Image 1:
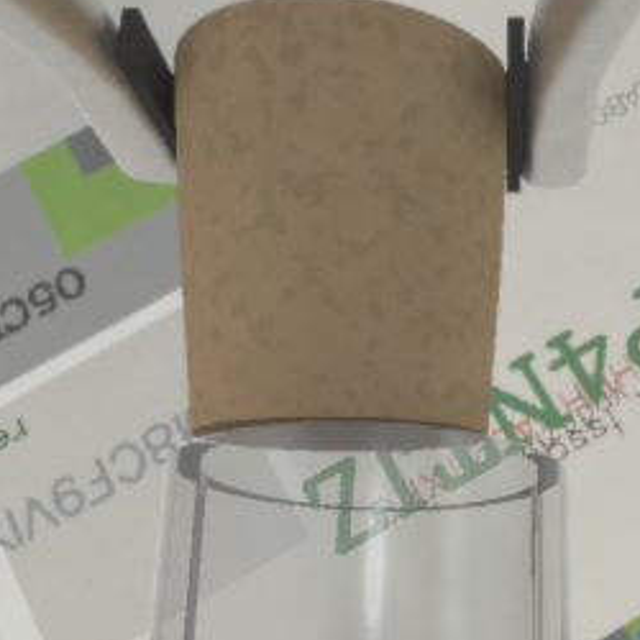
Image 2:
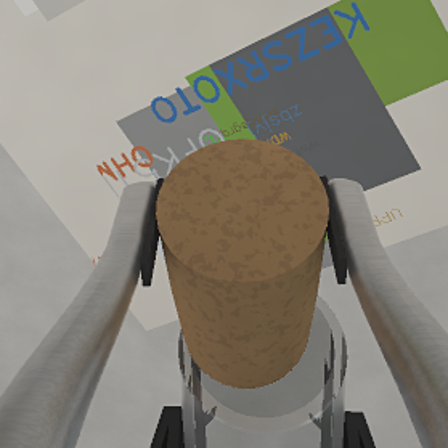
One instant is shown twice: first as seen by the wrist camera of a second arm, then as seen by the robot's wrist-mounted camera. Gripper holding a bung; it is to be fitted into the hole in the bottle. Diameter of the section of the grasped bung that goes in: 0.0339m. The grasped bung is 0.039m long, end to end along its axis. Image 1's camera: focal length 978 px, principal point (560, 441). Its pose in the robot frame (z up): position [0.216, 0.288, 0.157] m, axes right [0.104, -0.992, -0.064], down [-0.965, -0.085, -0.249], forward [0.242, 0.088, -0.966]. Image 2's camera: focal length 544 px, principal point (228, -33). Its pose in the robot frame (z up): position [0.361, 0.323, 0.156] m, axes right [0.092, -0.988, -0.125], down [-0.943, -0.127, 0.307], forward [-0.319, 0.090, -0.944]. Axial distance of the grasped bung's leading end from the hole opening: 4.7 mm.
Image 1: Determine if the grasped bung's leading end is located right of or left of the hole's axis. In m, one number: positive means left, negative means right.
0.003

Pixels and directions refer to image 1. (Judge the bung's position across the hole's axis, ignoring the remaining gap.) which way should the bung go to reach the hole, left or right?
right

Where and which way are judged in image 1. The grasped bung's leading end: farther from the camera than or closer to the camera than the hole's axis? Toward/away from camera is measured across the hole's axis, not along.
Farther

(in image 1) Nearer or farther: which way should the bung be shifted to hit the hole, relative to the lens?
Nearer

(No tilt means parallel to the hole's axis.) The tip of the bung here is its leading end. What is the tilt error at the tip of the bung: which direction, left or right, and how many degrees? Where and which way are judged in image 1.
Right, 2°

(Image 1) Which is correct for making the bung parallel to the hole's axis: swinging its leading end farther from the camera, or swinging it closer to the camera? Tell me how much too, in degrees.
8° closer

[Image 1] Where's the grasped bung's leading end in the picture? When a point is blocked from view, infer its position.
(344, 436)

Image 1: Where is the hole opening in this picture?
(374, 474)

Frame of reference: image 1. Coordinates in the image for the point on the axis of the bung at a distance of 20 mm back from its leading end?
(346, 254)

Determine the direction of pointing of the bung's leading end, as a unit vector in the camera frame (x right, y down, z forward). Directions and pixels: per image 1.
[0.01, 0.99, -0.11]

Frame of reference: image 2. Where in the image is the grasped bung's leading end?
(245, 317)

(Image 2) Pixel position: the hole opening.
(261, 340)

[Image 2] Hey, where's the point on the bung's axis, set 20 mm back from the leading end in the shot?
(244, 261)

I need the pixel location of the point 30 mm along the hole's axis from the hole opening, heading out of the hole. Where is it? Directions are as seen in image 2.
(260, 239)

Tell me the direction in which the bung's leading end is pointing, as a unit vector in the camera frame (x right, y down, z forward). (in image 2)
[0.03, 0.90, 0.43]

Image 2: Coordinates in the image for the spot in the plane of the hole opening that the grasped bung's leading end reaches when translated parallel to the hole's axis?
(246, 331)

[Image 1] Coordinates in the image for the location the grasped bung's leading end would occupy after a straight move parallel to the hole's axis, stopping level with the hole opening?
(342, 479)
